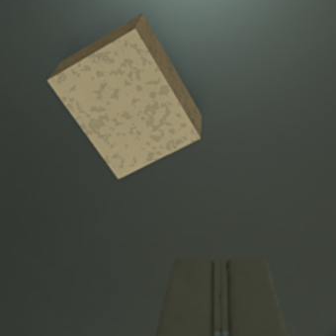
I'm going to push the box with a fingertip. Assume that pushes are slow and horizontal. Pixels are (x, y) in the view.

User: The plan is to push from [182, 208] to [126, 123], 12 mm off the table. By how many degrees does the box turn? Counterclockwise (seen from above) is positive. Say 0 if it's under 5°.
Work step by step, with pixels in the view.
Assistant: In the view, it goes mostly up.
The center of mass is at [129, 99].
The push's line passes left of the center of mass.
Pushing up, left of the center of mass, turns it clockwise.
Answer: -26
